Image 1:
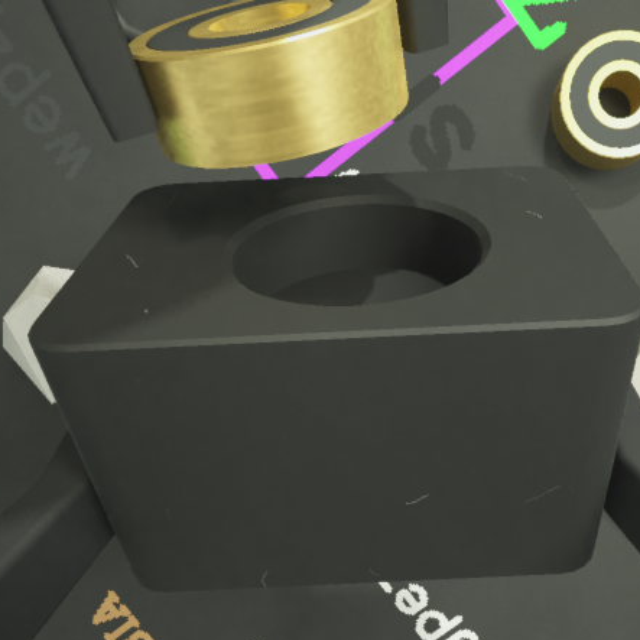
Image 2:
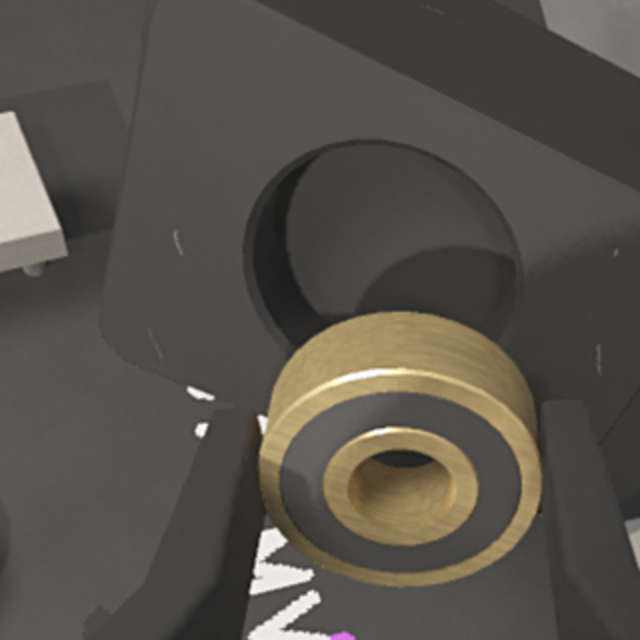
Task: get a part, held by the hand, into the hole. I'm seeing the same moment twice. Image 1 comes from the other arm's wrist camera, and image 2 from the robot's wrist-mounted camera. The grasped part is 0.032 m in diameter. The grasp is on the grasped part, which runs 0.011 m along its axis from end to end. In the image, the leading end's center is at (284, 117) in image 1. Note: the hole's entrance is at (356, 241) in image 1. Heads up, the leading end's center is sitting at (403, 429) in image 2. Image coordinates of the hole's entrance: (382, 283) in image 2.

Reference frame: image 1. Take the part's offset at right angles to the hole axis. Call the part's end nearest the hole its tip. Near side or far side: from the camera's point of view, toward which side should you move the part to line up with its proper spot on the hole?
Near side

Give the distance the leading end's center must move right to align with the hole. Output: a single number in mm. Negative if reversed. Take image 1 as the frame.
7.5

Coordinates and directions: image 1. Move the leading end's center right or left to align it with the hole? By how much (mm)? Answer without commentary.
7.5 mm right

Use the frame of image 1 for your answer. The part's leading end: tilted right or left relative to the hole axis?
Right

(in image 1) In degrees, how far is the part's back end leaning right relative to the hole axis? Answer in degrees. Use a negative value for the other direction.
-6.7

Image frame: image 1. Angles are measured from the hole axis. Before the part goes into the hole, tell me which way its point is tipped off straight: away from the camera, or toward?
Away

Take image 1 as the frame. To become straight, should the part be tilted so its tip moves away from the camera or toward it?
It should be tilted so its tip moves toward the camera.
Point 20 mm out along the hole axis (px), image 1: (342, 69)
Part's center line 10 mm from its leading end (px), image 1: (262, 29)
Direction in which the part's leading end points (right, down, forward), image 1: [0.15, 0.73, 0.66]
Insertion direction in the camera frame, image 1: [0.04, 0.78, 0.63]
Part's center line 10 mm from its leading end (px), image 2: (401, 483)
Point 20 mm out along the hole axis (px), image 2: (352, 377)
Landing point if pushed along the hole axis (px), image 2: (418, 368)
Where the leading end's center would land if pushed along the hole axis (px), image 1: (298, 217)
